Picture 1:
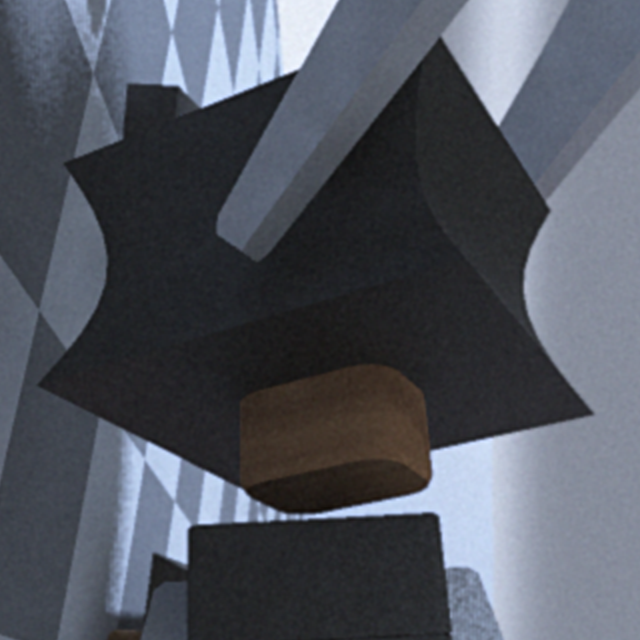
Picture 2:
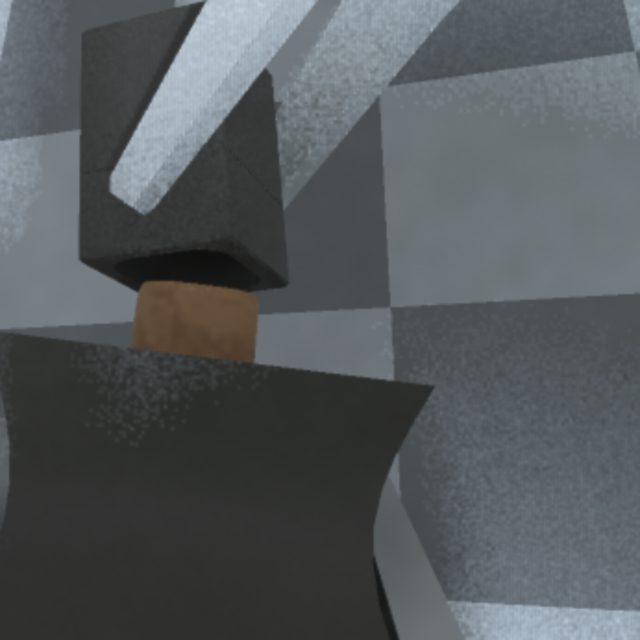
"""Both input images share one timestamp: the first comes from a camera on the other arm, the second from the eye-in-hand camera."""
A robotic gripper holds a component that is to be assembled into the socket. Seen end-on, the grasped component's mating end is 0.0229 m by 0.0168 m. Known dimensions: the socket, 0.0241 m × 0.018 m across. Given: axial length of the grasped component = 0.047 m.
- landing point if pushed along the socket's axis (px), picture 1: [339, 528]
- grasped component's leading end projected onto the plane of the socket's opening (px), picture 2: [193, 267]
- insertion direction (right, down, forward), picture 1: [0.05, 0.90, -0.44]
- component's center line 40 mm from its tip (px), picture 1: [321, 225]
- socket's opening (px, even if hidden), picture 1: [313, 531]
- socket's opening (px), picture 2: [189, 274]
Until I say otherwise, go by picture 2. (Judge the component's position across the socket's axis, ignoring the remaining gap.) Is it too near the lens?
Yes
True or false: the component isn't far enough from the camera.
True
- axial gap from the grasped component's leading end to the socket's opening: 4.8 mm
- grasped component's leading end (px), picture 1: [337, 489]
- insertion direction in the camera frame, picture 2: [-0.02, -0.92, 0.40]
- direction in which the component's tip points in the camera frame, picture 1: [0.04, 0.83, -0.56]
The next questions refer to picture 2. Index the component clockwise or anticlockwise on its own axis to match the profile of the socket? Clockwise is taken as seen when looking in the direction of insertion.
anticlockwise
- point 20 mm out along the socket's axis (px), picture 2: [194, 410]
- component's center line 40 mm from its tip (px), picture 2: [164, 602]
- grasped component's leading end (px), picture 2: [194, 299]
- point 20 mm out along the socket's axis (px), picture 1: [305, 378]
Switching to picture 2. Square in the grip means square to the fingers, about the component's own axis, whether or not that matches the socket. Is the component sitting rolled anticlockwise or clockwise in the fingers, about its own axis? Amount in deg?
clockwise, 4°
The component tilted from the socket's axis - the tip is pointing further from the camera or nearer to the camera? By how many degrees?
nearer, 3°
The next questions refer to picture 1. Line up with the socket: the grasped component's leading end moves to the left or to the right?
left
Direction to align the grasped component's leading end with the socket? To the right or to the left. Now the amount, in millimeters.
left, 3.3 mm
